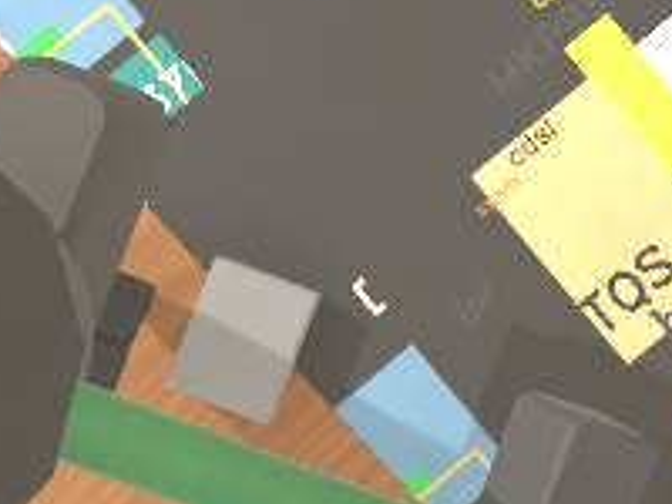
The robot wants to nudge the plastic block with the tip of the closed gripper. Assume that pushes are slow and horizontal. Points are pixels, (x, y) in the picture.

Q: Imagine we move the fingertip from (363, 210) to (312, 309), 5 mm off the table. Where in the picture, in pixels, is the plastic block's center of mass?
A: (244, 339)

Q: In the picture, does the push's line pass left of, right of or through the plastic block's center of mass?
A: Right of it

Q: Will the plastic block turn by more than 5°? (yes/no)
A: yes
